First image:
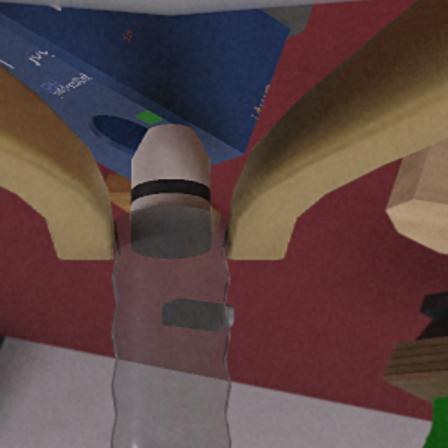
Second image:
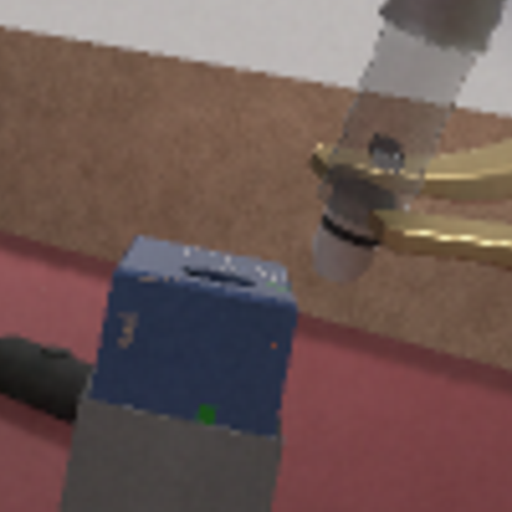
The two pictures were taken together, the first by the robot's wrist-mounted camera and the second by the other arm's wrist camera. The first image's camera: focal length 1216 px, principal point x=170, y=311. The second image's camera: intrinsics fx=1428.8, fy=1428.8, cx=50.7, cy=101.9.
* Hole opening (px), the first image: x=129, y=137
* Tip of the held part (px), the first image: x=170, y=133
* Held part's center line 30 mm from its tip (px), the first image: x=170, y=363
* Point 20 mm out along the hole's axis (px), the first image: x=79, y=264
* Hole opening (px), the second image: x=217, y=276
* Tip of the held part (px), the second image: x=333, y=273
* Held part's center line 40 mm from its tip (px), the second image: x=425, y=50
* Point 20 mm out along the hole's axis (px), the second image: x=240, y=156
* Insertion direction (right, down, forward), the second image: [-0.18, 0.98, 0.04]
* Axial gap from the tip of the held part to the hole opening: 0.40 cm
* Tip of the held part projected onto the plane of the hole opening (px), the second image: x=329, y=297
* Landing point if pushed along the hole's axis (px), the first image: x=181, y=106
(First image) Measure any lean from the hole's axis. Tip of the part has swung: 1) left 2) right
1
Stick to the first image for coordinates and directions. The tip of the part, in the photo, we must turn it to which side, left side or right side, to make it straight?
right
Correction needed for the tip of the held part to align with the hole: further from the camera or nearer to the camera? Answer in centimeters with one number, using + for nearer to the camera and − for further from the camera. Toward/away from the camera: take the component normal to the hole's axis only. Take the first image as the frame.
-1.76
